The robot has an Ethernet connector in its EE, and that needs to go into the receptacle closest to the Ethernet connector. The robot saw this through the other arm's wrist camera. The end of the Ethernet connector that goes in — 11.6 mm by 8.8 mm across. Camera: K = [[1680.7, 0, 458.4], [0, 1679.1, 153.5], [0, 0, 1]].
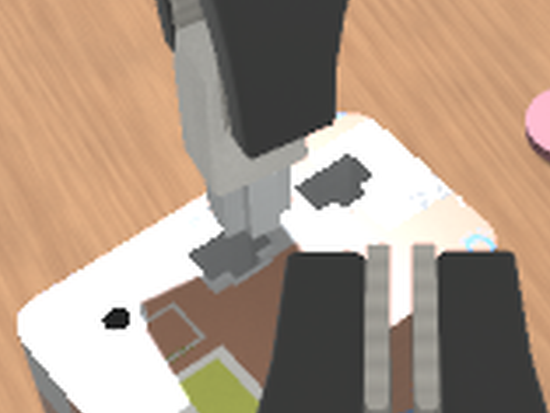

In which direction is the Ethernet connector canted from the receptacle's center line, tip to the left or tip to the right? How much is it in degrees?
2° left
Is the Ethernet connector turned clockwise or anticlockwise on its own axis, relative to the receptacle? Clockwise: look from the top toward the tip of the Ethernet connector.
clockwise
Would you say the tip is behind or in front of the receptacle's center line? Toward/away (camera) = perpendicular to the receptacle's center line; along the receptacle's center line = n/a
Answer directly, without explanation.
behind
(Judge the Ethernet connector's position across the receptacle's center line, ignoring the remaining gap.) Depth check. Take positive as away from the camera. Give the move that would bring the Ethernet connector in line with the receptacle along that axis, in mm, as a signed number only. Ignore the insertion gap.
-2.3
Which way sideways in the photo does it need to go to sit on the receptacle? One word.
left
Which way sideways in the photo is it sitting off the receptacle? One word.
right
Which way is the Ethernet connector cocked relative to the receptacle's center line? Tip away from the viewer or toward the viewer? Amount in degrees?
4° away
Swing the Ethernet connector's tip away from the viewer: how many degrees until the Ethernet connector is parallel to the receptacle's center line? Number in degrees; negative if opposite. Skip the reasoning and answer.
-4
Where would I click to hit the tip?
(250, 209)
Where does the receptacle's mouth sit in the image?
(229, 248)
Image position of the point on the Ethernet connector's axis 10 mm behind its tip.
(247, 171)
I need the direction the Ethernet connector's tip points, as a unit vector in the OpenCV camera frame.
[-0.05, 0.61, 0.79]
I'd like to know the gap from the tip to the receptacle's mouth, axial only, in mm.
6.3
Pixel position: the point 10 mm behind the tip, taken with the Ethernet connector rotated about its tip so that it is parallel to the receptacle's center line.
(244, 168)
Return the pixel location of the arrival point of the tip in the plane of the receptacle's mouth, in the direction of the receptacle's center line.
(253, 233)
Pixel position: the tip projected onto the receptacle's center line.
(225, 224)
